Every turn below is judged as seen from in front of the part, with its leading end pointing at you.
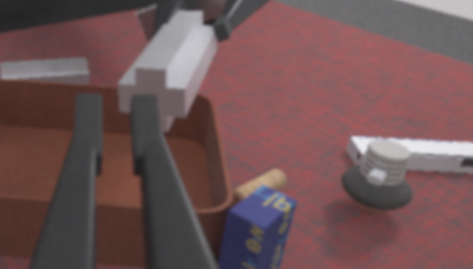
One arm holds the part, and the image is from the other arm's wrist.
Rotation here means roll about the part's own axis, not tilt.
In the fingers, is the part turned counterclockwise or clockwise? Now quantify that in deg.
Clockwise, 22 degrees
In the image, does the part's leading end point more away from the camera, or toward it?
Toward
